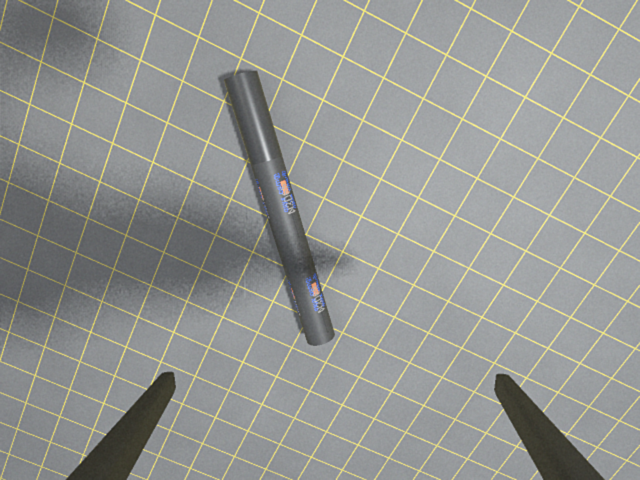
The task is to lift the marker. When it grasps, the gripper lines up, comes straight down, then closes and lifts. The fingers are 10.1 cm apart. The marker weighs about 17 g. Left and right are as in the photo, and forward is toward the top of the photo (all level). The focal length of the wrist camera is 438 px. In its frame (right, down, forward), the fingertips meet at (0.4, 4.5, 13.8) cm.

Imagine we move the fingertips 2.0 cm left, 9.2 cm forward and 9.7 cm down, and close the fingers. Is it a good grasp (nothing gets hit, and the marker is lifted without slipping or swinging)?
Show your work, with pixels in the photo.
Open fingertips: (184, 88) and (399, 86)
Their height above the table: 0.7 cm
Way in: clear.
The fingers overlap it by 1.0 cm from their tips.
Width at the pads: 1.6 cm
Once gripped, the pads press on it about 5° from head-on.
Weight: about 17 g
Center of mass: (284, 217), 6.4 cm horizontally from the middle of where it's gripped
The pads can hold that.
Answer: Yes.
